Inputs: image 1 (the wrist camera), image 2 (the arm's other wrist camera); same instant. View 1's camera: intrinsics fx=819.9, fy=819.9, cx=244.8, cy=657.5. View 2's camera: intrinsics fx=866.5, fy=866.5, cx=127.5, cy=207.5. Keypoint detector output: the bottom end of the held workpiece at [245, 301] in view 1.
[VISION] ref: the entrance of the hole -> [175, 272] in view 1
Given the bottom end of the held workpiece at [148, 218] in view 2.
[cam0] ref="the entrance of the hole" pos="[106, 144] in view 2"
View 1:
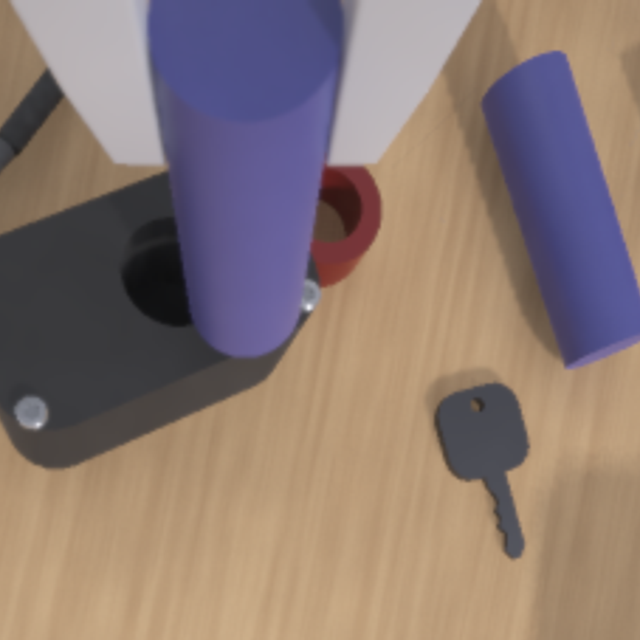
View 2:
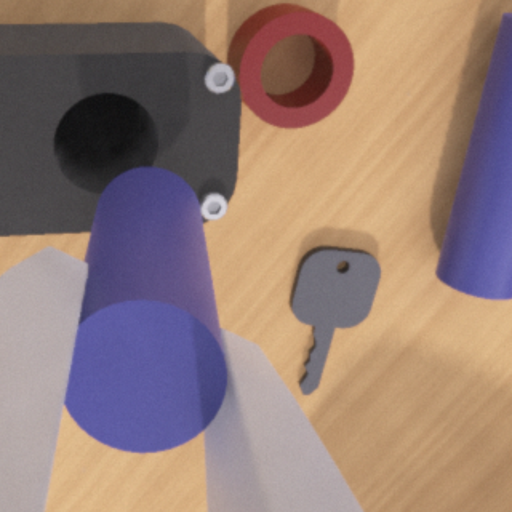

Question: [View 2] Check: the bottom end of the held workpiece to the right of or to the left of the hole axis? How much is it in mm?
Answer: Right, 2.8 mm
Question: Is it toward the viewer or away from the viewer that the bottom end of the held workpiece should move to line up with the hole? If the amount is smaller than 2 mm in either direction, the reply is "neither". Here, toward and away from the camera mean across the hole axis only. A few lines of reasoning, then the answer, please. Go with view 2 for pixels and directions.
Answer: View 2: leading end at [148, 218], hole at [106, 144]
View 1: leading end at [245, 301], hole at [175, 272]
Let g be the gap along the axis, d the offset away from view 2's camera, and s the offset to the right in view 2
s ≈ 2.8 mm
In view 2 it looks 17.8 mm out along the axis: 0.32 g + 0.95 d - 0.02 s = 17.8
In view 1 it looks -1.4 mm out along the axis: 0.42 g - 0.47 d + 0.77 s = -1.4
Solving: g = 9.1 mm, d = 15.7 mm
Final answer: Toward
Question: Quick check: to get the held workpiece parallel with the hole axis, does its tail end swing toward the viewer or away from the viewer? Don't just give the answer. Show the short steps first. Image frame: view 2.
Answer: Leading end at [148, 218]
50 mm back along its center line: [144, 310]
If it were straight, that would be at [195, 336]
The difference has a component of 38.6 px toward the viewer
At about 5.44 px/mm, that's 38.6 / 5.44 = 7.1 mm
Its tail end leans asin(7.1 / 50) = 8° that way, so its leading end points away from the viewer
Final answer: Away
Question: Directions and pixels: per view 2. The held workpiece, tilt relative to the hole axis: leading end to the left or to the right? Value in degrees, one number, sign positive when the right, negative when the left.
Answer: 7
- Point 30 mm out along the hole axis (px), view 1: [192, 194]
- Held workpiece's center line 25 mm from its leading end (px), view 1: [245, 238]
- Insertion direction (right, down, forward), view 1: [-0.19, -0.01, 0.98]
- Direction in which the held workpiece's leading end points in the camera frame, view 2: [0.03, -0.28, 0.96]
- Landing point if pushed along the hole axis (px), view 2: [142, 202]
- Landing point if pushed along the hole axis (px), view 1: [237, 319]
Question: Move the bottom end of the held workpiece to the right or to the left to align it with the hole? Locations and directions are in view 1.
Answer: Left
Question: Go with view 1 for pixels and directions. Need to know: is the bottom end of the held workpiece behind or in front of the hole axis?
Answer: In front
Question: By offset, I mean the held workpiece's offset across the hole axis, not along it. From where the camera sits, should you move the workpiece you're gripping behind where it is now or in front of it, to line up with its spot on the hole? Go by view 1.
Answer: Behind
